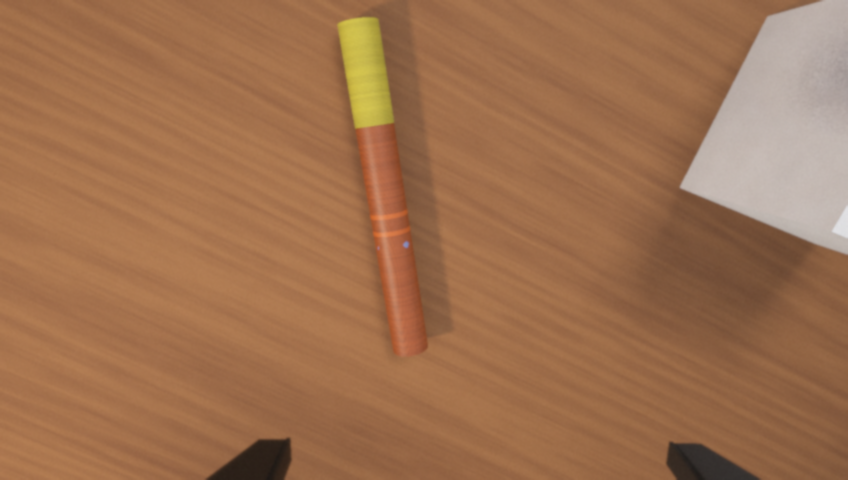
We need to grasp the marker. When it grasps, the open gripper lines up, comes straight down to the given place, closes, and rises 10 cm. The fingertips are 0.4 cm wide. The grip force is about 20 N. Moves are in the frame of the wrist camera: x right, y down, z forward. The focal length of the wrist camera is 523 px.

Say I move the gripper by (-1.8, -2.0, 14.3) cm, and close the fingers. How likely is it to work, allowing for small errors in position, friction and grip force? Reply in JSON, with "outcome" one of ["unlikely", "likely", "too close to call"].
{"outcome": "too close to call"}

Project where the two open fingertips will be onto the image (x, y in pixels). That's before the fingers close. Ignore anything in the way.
(332, 274) and (475, 275)

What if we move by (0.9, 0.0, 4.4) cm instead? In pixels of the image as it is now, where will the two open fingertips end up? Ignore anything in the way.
(373, 378) and (623, 381)

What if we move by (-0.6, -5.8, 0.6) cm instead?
(268, 113) and (618, 118)

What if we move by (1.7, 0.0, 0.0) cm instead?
(391, 448) and (766, 452)

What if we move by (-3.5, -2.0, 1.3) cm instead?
(128, 319) and (455, 323)

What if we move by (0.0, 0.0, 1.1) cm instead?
(306, 424) and (639, 428)

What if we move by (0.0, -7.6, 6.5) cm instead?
(347, 99) and (563, 101)
